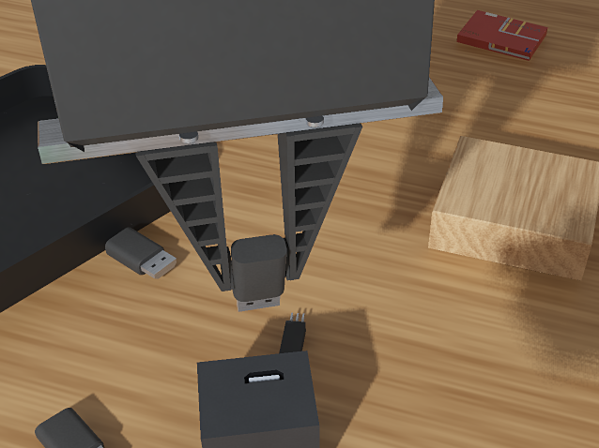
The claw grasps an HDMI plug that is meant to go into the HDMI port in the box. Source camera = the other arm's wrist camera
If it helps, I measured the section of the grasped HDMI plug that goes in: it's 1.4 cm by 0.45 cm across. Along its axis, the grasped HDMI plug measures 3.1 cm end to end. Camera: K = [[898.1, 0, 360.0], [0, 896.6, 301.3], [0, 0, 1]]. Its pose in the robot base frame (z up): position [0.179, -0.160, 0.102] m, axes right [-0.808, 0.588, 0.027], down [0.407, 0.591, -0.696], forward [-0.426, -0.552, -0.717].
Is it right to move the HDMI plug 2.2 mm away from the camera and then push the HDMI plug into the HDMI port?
No. Tilt the HDMI plug's back end 3 degrees left and 12 degrees away from the camera, pivoting on its leading end. Twist it 6 degrees clockwise, as seen from its back end. Then make that move, and slide it straight in.
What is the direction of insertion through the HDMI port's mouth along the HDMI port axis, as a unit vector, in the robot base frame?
[0.00, 0.00, -1.00]
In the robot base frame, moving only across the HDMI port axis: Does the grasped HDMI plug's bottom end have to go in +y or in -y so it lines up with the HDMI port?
-y
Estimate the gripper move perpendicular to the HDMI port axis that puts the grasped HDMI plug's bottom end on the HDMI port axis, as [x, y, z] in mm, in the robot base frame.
[-1.2, -1.9, 0.0]
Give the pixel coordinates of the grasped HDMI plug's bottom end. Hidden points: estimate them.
(257, 303)
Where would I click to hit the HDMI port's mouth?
(263, 376)
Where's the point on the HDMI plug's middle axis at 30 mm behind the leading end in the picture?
(258, 251)
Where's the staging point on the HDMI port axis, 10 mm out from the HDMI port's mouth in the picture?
(262, 358)
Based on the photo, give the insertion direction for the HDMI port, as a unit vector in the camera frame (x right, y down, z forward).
[-0.03, 0.70, 0.72]
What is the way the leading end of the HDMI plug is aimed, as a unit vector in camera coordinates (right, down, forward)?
[-0.11, 0.54, 0.83]
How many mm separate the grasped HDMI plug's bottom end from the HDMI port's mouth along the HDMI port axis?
41.3 mm
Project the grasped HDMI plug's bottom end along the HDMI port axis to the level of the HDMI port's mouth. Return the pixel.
(263, 381)
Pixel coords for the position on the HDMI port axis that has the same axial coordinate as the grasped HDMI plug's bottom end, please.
(257, 298)
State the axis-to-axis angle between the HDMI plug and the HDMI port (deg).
12 degrees
